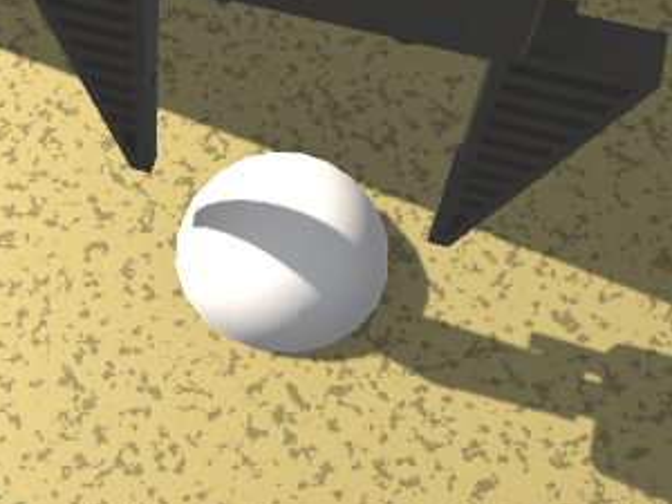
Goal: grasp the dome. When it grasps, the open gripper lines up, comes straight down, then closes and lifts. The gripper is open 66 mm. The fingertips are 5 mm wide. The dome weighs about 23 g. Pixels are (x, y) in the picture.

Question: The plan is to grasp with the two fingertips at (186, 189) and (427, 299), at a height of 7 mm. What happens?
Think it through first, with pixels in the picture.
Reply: Way in: clear.
The fingers overlap it by 19 mm from their tips.
Width at the pads: 50 mm
Once gripped, the pads press on it about 15° from head-on.
Weight: about 23 g
Center of mass: (284, 237), 3 mm horizontally from the middle of where it's gripped
The pads can hold that.
Answer: It's held firmly, and lifts cleanly.
